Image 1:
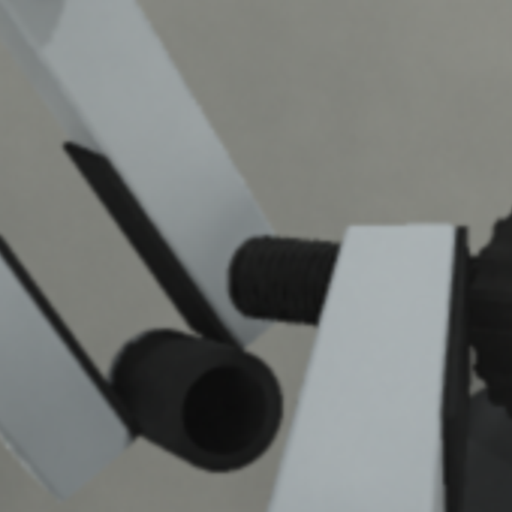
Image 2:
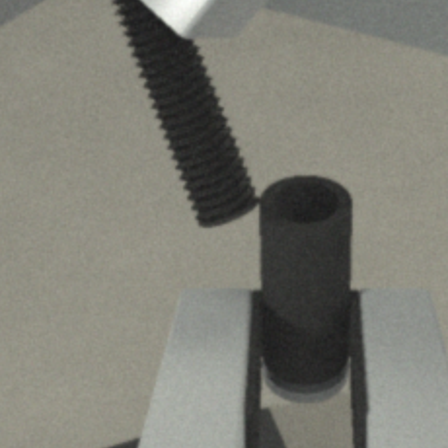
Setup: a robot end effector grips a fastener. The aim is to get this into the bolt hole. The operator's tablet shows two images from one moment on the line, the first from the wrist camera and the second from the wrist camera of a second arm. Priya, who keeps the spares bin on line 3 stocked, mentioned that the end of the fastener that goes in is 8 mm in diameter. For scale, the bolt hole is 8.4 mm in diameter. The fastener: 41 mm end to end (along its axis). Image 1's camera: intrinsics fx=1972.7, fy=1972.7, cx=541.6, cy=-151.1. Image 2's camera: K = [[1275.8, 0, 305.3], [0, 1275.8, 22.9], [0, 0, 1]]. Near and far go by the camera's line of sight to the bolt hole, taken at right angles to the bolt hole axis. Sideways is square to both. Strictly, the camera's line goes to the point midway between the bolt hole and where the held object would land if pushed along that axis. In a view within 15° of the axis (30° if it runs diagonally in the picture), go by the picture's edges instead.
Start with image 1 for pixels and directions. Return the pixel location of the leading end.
(254, 276)
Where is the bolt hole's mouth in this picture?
(224, 410)
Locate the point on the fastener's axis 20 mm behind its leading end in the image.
(410, 293)
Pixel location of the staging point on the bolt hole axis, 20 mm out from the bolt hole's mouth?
(282, 434)
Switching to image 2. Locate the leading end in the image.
(229, 213)
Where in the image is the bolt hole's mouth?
(305, 202)
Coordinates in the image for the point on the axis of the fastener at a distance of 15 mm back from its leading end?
(182, 95)
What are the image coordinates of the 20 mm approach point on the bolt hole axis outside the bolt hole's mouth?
(305, 65)
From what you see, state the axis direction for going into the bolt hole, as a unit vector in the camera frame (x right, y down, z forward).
[0.00, 0.88, 0.48]
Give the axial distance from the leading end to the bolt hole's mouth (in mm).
5
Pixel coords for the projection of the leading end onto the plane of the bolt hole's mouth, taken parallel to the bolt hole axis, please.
(230, 250)
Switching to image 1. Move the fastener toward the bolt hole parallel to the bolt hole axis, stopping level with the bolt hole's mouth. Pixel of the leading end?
(240, 273)
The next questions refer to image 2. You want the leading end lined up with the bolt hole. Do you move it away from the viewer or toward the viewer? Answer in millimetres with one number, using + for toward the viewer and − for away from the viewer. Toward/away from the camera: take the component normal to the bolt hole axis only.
-9
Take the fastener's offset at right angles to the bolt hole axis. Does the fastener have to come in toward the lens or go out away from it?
out
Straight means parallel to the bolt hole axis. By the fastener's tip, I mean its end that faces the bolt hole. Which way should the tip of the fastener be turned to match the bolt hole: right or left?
Left
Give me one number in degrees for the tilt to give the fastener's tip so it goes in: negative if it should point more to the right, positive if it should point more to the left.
+20°
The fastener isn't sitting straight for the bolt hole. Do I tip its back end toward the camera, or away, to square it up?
Toward
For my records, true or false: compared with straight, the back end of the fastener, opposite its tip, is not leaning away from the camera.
False
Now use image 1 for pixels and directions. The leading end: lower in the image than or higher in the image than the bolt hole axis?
higher
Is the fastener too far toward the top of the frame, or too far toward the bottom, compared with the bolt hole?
Too far toward the top
